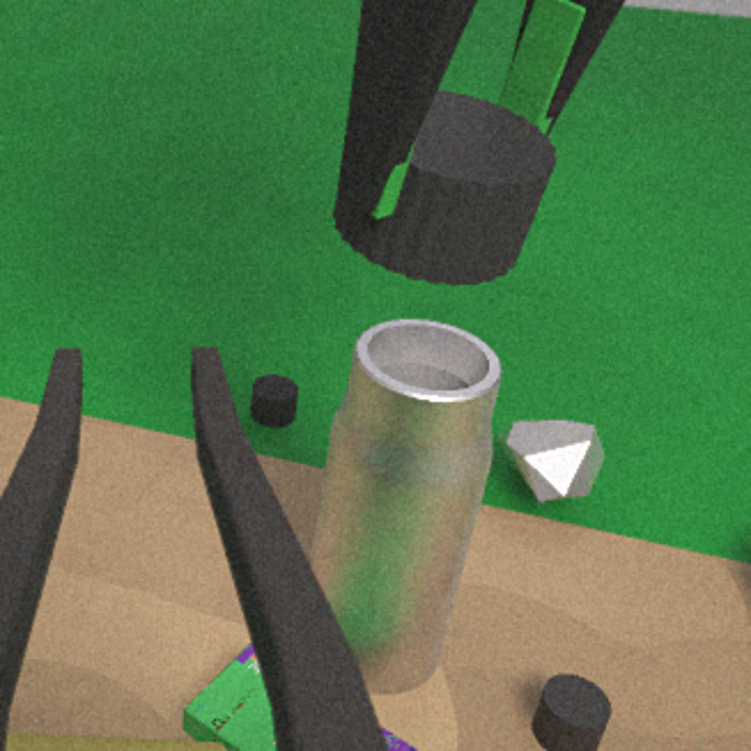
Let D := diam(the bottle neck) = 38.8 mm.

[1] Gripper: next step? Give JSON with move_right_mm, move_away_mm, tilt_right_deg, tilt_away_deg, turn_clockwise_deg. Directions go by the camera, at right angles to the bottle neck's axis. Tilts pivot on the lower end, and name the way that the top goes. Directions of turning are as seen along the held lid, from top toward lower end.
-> {"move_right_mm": 6.6, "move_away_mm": 11.2, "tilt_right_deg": -6, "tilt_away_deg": 4, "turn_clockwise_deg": 0}
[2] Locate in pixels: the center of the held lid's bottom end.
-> x=424, y=230
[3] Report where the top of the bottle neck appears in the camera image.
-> x=427, y=356
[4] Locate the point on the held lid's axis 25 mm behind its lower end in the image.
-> x=455, y=136
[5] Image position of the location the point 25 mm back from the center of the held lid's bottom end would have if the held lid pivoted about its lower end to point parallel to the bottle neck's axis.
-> x=443, y=130
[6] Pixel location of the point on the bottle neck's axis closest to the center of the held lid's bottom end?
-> x=456, y=216
